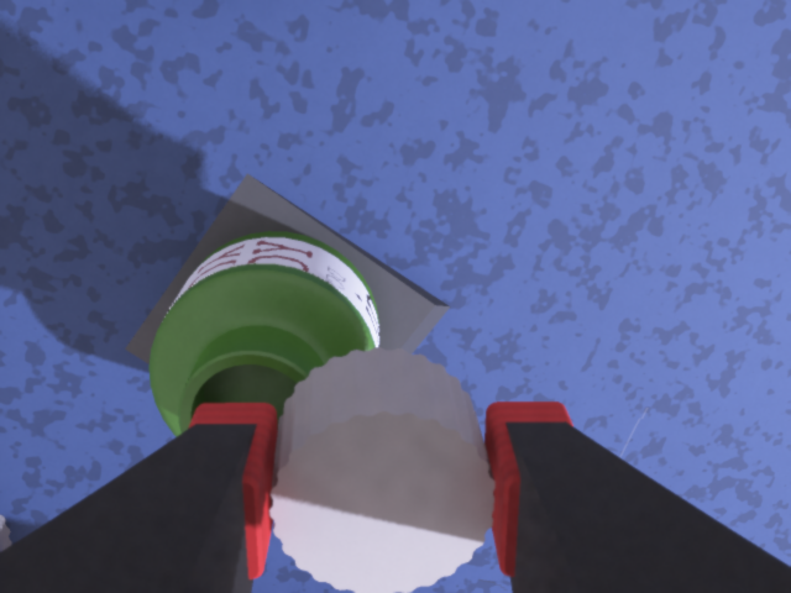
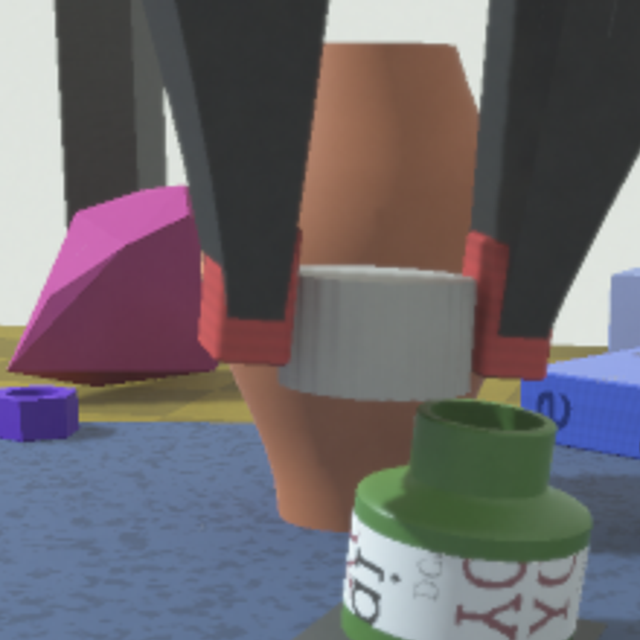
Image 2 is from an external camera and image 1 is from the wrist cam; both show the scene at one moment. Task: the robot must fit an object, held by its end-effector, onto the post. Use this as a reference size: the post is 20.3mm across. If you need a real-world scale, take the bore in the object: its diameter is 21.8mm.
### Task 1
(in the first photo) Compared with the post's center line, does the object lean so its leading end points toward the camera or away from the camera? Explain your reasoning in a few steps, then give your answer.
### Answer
If it were straight, the object would be seen about 29° from end-on
It's seen about 34° from end-on
Its back end leans 34 - 29 = 5° away from the camera, so its leading end points toward the camera
Answer: toward
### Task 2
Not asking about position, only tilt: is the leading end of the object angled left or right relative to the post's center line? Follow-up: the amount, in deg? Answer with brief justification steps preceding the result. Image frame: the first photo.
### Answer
Leading end at (378,435)
10 mm back along its center line: (382,481)
If it were straight, that would be at (378,476)
The difference has a component of 4.8 px right
At about 8.15 px/mm, that's 4.8 / 8.15 = 0.6 mm
Its back end leans asin(0.6 / 10) = 3° that way, so its leading end points left
Answer: 3 degrees left
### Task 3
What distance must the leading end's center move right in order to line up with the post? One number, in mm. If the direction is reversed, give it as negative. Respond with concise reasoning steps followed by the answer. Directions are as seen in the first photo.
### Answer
Leading end at (378,435), post at (252,420)
Gap along the axis ≈ 3.3 mm
Pushed straight on, it lands at (378,423)
Its miss has a component of 125.3 px right
Scale that way ≈ 7.36 px/mm
Offset = 125.3 / 7.36 = 17.0 mm
Answer: -17.0
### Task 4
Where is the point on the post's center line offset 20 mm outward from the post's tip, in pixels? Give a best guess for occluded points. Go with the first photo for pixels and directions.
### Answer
(228,503)
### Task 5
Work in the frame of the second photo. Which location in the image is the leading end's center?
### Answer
(373,385)
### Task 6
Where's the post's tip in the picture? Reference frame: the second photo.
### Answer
(487,415)
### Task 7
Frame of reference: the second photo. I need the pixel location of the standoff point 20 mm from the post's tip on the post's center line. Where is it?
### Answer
(507,274)
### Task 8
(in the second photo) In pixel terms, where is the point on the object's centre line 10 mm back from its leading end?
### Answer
(377,312)
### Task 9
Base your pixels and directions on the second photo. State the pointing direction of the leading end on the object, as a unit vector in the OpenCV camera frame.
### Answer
[-0.05, 0.96, 0.26]
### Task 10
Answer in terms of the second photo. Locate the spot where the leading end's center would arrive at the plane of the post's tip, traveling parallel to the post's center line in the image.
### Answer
(370,408)
